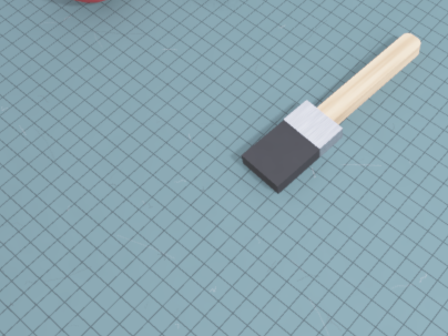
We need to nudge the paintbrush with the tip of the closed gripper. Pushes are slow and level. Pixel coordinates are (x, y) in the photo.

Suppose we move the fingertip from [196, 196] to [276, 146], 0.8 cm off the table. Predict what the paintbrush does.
It slides along with almost no turn.
